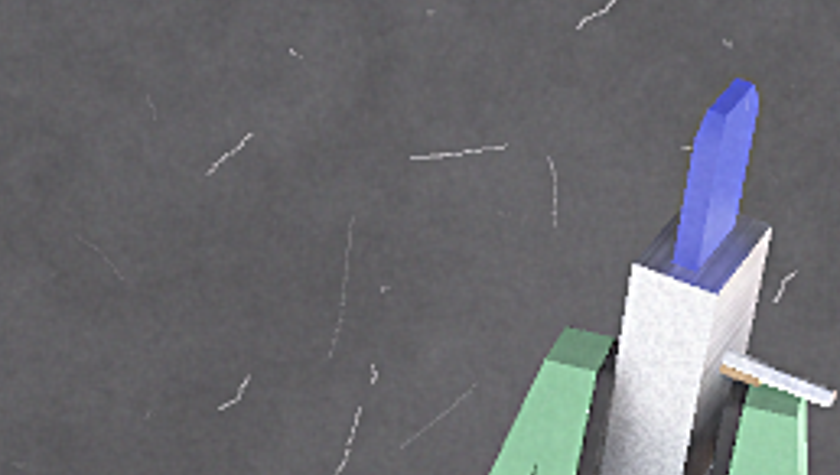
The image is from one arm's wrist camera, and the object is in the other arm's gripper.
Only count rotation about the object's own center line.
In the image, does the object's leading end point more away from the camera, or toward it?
Toward
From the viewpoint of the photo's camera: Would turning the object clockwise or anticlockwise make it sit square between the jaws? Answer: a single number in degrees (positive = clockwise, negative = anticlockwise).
-14
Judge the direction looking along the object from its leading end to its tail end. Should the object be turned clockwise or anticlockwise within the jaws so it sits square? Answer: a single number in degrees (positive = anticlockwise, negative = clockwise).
14
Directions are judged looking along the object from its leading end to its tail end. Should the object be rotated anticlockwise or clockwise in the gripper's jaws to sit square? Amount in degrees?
14 degrees anticlockwise
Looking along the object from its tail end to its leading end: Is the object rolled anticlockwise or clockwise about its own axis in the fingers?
Anticlockwise
